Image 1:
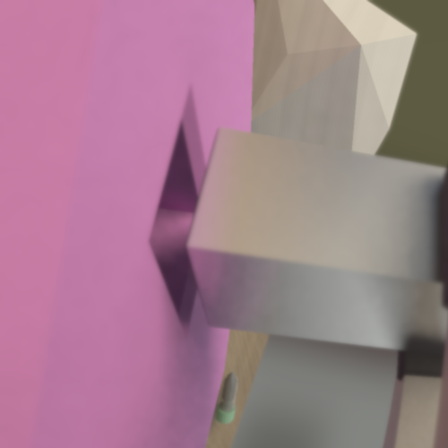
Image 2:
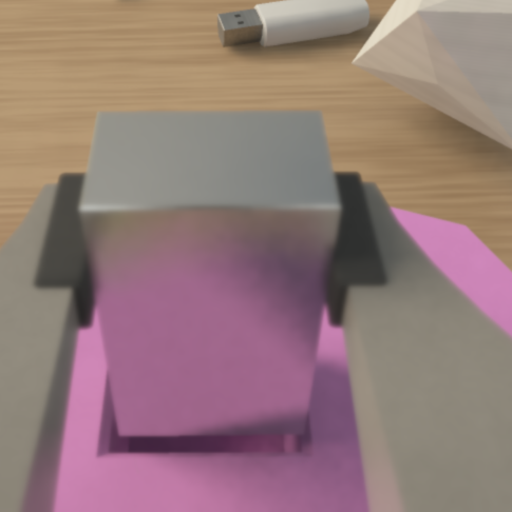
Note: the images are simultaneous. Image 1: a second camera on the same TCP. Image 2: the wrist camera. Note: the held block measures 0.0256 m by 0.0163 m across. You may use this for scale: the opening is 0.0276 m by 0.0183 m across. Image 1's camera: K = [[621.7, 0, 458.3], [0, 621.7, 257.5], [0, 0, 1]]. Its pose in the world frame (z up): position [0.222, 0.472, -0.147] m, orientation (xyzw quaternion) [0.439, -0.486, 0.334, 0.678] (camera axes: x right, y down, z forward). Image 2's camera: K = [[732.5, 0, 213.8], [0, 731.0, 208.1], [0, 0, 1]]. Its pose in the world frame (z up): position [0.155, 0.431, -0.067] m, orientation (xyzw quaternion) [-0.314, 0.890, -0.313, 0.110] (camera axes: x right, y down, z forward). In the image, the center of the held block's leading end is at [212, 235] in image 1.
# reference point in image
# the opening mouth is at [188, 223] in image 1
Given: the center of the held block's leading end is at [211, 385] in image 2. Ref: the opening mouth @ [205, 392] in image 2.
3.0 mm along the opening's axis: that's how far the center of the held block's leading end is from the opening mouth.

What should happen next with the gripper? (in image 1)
Shift the held block 1.2 mm up in the image. Then push it straight in.
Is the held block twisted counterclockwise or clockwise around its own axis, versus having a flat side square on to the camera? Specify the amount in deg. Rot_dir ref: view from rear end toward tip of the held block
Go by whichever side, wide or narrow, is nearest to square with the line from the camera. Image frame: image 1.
Clockwise, 27 deg
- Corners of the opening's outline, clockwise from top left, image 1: [189, 98], [211, 215], [187, 326], [153, 235]
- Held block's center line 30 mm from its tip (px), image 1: [435, 268]
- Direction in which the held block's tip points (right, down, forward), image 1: [-0.97, -0.15, -0.21]
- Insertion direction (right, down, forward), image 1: [-0.97, -0.12, -0.22]
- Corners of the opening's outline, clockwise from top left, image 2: [118, 344], [291, 343], [302, 447], [107, 448]
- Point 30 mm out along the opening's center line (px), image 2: [203, 251]
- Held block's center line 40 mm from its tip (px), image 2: [210, 181]
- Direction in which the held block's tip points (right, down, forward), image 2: [0.00, 0.73, 0.69]
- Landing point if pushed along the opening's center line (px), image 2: [211, 397]
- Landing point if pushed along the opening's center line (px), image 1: [188, 232]
